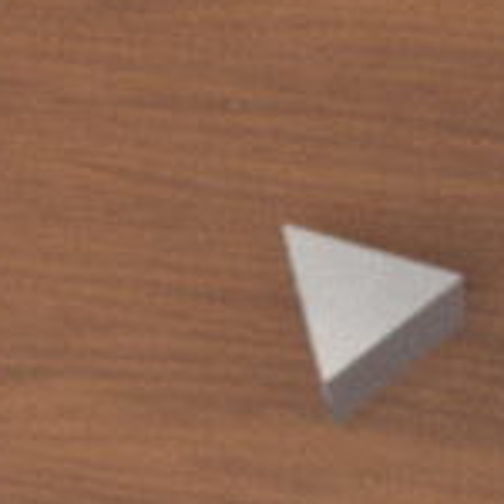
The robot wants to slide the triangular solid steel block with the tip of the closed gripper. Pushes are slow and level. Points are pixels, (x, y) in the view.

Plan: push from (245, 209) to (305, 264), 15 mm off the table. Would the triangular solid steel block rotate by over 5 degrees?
No.
